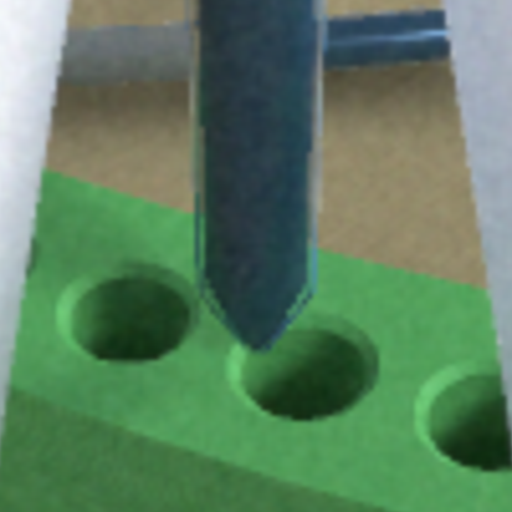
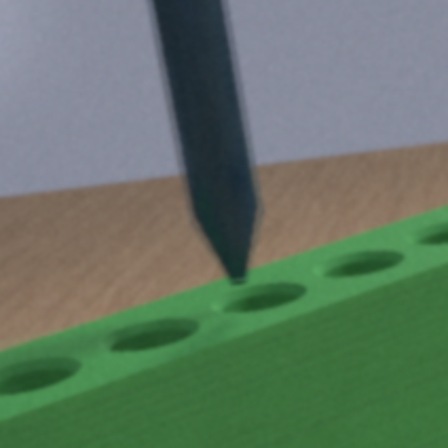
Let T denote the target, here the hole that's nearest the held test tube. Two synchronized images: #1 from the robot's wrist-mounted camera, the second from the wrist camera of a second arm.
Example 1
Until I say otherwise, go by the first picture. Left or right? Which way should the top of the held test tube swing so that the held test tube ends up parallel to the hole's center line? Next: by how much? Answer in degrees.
left, 2°

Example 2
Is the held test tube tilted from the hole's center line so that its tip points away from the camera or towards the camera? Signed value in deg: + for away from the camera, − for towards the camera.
-1
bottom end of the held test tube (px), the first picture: [256, 345]
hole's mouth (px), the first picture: [303, 365]
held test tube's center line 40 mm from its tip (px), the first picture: [256, 23]
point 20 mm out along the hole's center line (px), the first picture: [298, 229]
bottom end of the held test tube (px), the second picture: [238, 283]
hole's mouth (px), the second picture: [259, 297]
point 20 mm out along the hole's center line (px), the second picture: [233, 160]
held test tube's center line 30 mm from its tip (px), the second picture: [199, 65]
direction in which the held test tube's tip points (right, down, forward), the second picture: [0.14, 0.92, 0.37]
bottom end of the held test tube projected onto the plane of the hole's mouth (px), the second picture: [243, 306]
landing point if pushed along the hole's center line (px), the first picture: [257, 367]

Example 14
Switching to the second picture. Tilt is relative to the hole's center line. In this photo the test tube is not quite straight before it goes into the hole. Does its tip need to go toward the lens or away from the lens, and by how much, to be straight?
Away from the lens, 2°

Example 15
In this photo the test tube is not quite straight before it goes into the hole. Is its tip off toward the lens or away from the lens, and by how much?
Toward the lens, 2°
